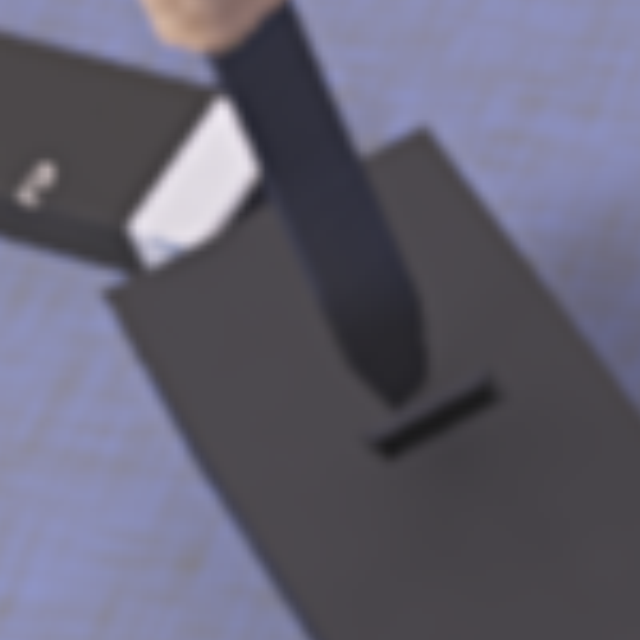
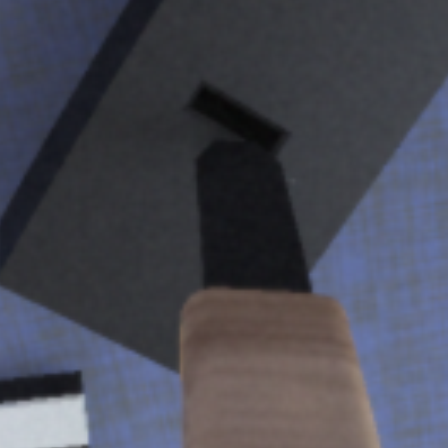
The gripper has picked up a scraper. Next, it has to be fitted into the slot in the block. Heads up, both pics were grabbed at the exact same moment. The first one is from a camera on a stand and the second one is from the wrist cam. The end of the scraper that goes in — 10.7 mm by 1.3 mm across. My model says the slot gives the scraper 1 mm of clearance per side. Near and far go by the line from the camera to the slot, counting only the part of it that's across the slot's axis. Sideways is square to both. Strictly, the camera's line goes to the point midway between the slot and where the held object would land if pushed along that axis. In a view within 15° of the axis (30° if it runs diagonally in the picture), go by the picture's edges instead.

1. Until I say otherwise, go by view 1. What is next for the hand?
Swing the scraper's rear end 11 degrees toward the viewer, pivoting on its tip. Turn it 30 degrees clockwise, as seen from its rear end. Shift the scraper 1.2 mm to the right and 2.5 mm toward the viewer. Then guide it straight in.
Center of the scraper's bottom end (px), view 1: (411, 395)
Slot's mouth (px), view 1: (434, 416)
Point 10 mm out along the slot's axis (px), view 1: (406, 353)
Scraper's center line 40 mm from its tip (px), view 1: (268, 70)
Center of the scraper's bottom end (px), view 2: (234, 143)
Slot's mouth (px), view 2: (238, 121)
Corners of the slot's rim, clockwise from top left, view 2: (204, 87), (284, 135), (270, 155), (190, 108)
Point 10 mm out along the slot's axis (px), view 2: (253, 137)
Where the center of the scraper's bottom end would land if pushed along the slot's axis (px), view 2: (232, 141)
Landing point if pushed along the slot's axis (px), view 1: (415, 403)

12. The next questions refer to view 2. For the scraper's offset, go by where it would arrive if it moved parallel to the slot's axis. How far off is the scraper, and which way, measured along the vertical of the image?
2.7 mm toward the bottom
